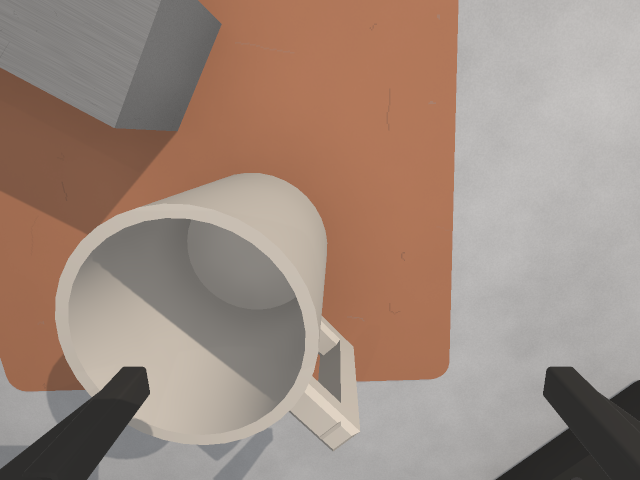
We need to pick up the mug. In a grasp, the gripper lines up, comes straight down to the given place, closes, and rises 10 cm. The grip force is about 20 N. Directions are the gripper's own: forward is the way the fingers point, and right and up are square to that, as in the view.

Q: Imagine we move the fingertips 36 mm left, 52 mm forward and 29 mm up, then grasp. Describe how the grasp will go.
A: It slips out as the fingers close.

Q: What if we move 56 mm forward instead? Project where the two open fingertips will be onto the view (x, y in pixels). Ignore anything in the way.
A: (220, 289) and (463, 286)

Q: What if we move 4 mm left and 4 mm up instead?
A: (131, 365) and (528, 365)
